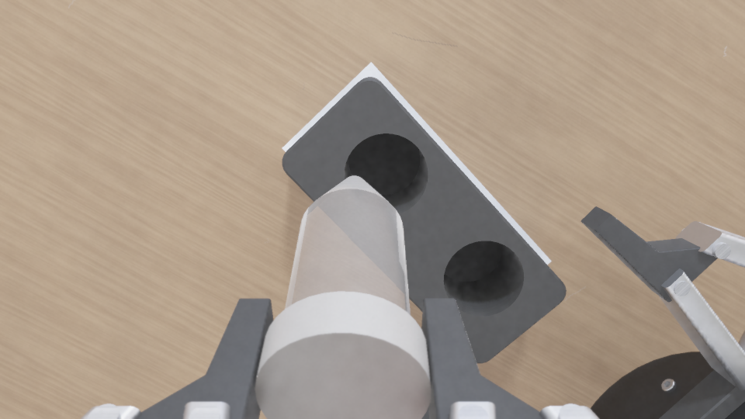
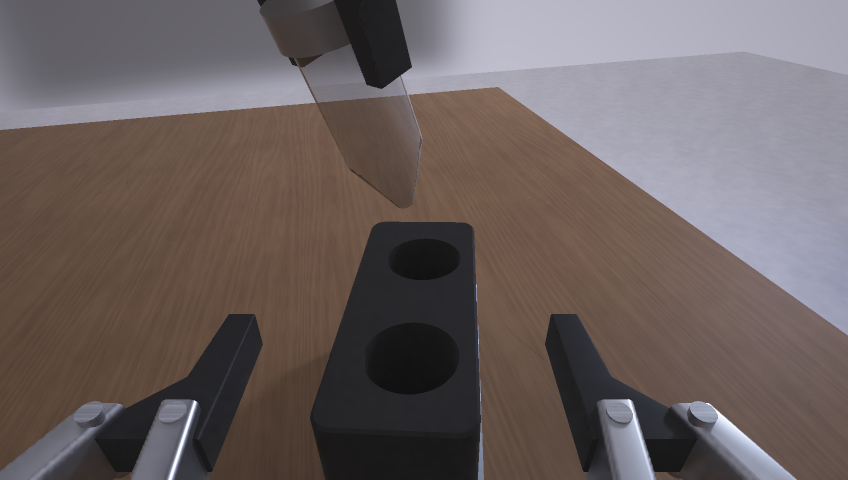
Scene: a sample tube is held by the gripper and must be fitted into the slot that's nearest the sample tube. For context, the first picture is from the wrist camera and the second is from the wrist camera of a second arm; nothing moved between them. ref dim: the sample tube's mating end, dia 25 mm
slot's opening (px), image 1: (386, 175)
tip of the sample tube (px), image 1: (354, 185)
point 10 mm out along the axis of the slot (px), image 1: (386, 181)
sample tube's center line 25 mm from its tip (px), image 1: (351, 239)
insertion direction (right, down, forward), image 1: [0.00, -0.24, 0.97]
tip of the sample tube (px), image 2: (405, 202)
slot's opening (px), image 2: (423, 258)
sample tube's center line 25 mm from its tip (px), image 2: (380, 142)
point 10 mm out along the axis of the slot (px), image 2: (422, 233)
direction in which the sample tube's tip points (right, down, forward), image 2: [0.27, 0.67, 0.69]
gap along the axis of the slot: 18.5 mm
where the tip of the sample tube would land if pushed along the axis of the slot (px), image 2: (408, 247)
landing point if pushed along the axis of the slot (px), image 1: (356, 173)
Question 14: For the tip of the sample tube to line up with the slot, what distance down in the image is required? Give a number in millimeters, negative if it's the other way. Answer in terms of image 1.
0.6
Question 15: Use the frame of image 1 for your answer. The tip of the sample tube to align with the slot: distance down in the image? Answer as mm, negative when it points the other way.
0.6
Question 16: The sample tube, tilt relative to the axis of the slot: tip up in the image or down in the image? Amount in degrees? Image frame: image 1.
19.4° up
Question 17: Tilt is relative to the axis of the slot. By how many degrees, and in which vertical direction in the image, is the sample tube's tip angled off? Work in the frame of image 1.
19.4° up
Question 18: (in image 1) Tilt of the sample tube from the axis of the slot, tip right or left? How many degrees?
0.1° left
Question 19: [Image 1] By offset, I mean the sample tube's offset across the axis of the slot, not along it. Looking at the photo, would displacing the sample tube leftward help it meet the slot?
No
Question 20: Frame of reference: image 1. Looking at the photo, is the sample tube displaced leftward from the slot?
Yes
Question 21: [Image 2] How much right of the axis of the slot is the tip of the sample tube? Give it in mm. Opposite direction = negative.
-5.5
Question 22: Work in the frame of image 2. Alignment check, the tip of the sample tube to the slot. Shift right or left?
right
